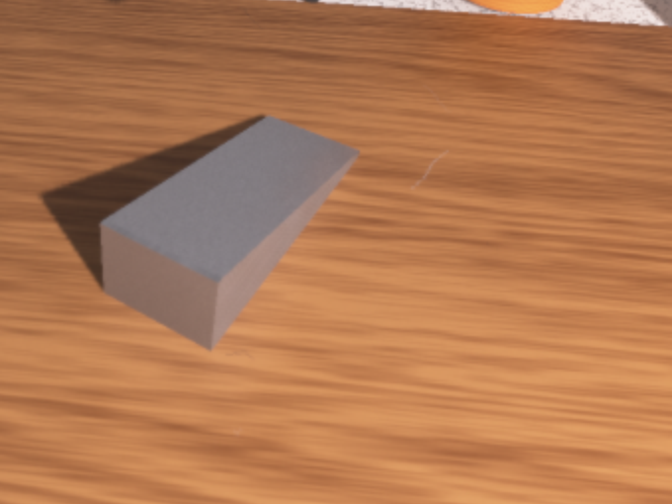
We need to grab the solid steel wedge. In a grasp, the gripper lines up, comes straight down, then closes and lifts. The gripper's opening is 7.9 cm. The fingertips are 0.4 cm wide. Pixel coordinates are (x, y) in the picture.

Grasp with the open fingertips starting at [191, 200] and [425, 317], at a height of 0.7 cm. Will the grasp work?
No
